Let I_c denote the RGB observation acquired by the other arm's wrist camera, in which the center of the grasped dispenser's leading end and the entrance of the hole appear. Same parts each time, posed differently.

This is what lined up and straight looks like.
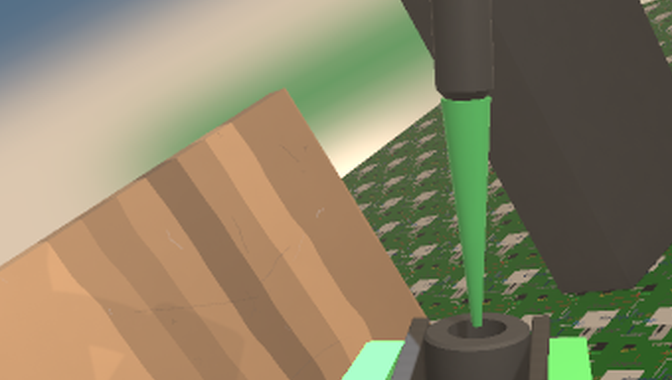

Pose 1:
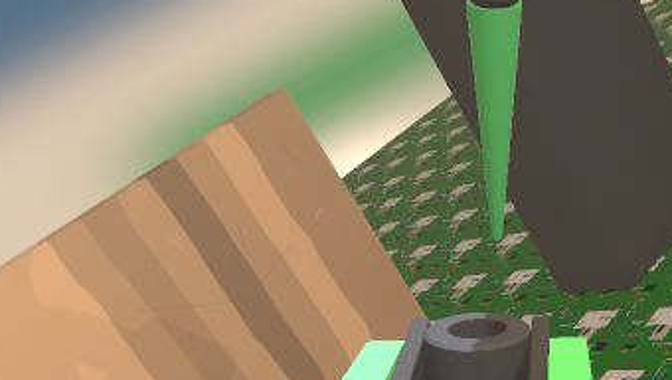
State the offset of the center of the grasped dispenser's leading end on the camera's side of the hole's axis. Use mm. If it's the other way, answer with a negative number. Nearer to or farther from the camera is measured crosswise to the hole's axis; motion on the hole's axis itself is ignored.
+2.6
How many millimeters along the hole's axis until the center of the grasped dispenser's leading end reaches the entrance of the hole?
11.2 mm

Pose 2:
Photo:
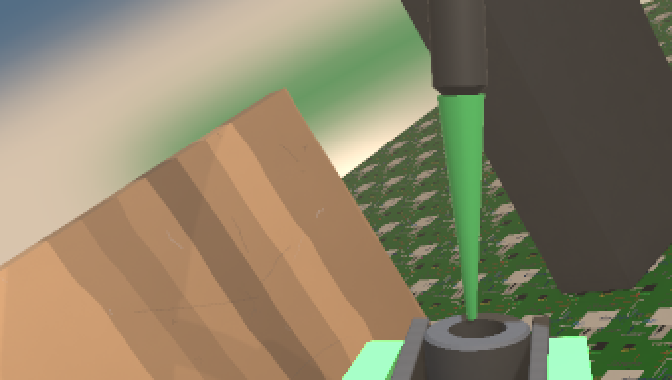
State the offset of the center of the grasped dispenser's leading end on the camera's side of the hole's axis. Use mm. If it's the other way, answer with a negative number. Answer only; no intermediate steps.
-3.0
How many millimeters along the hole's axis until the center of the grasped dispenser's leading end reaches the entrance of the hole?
0.2 mm

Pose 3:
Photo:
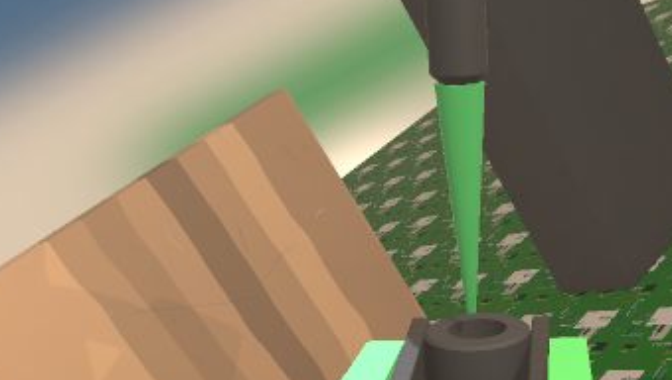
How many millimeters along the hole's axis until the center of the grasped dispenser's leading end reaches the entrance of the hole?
2.0 mm

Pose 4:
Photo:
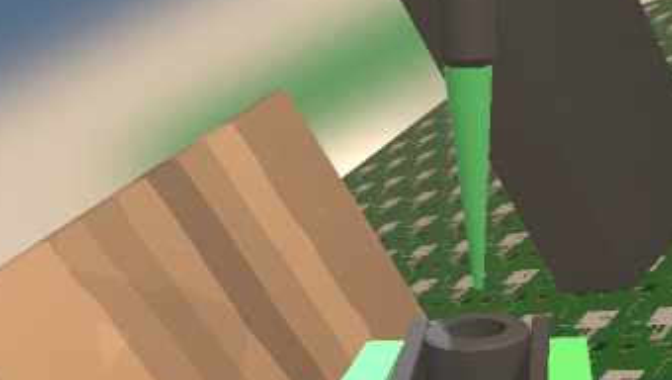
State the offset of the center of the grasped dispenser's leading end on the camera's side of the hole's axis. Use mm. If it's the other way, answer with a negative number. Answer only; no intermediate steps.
-5.0
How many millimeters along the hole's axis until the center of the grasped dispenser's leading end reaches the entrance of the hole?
3.2 mm

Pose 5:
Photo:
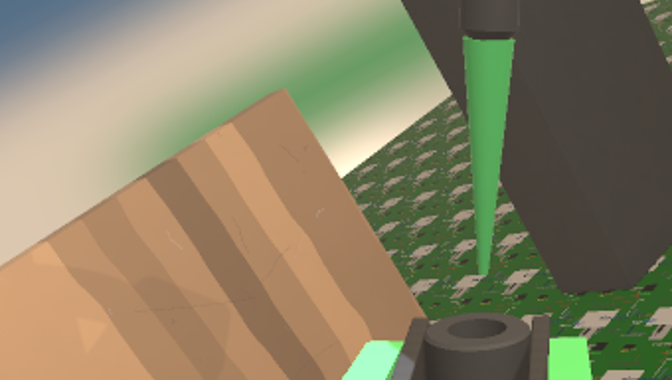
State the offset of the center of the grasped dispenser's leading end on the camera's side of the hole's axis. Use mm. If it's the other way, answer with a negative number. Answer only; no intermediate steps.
+0.7
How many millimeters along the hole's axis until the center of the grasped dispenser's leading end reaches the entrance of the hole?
6.6 mm

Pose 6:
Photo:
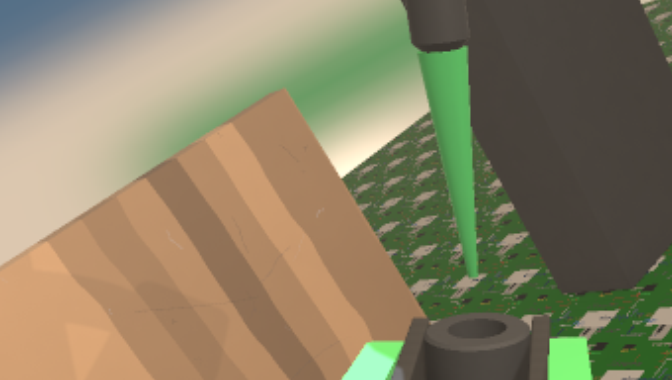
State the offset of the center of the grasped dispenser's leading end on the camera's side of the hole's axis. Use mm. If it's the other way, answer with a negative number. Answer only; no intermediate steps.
-2.2
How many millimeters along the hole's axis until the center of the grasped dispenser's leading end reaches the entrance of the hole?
5.4 mm
